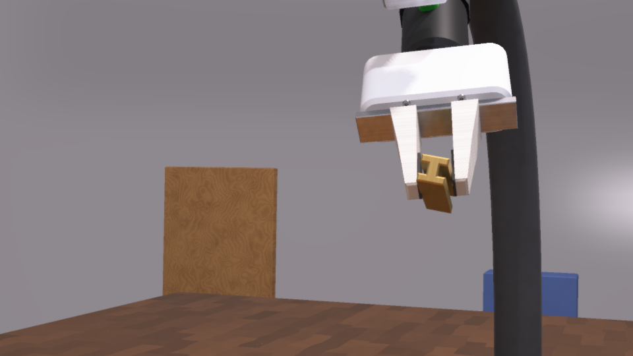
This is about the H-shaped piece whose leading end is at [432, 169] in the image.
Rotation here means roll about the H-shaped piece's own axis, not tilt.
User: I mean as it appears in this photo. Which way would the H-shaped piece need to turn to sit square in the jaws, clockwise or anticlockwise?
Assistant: Anticlockwise
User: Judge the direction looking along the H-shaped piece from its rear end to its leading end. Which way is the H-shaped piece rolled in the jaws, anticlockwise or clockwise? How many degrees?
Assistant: 16° anticlockwise
